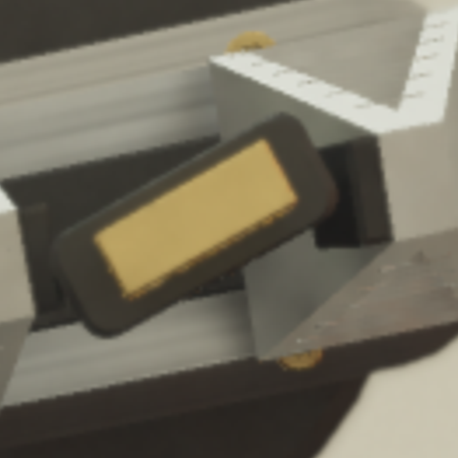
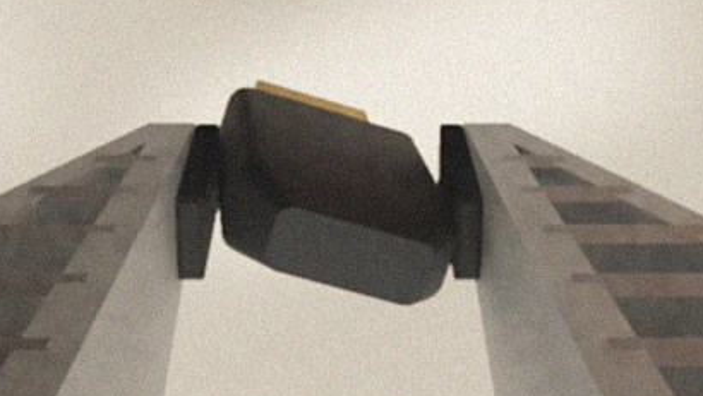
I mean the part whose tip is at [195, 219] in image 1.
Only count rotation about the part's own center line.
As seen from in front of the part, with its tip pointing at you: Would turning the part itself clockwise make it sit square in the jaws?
Yes

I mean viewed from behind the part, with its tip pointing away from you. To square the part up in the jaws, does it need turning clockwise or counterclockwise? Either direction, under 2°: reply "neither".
Counterclockwise

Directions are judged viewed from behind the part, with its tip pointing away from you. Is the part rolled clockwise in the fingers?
Yes

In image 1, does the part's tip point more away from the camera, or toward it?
Toward
